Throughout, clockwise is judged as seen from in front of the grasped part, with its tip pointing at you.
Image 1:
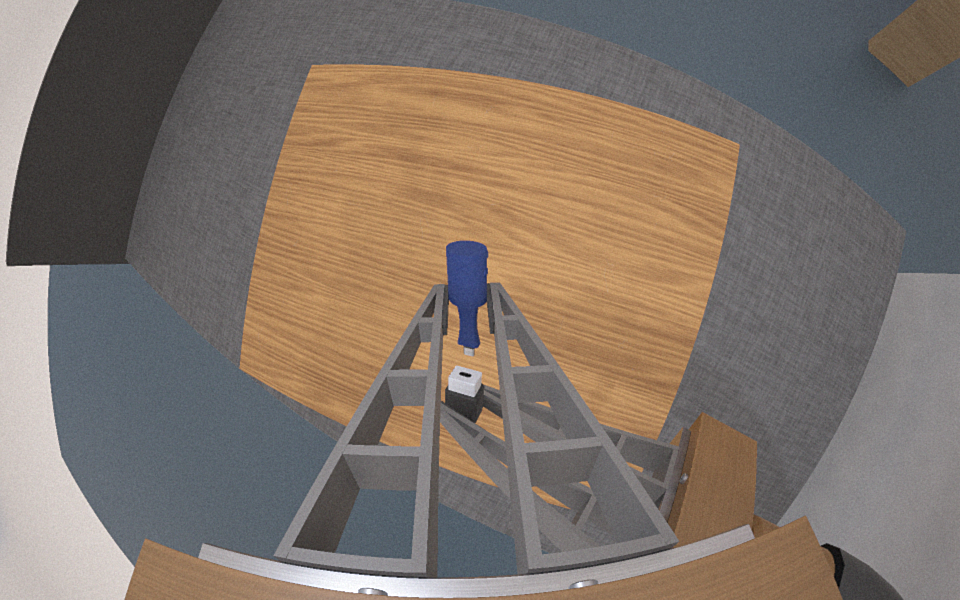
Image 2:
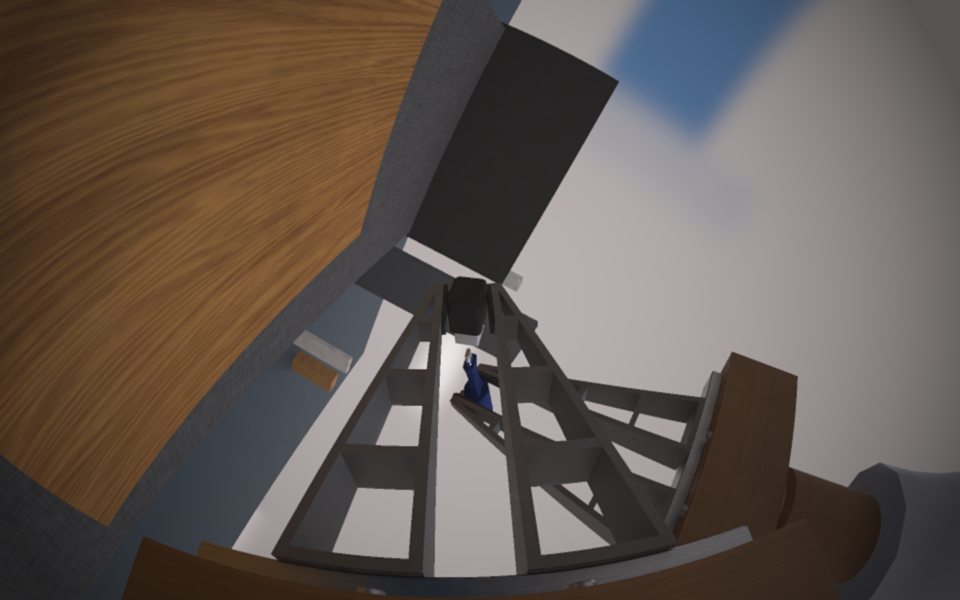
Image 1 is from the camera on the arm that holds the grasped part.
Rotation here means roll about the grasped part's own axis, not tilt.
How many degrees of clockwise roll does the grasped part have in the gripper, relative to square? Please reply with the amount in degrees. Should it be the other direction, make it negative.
-23
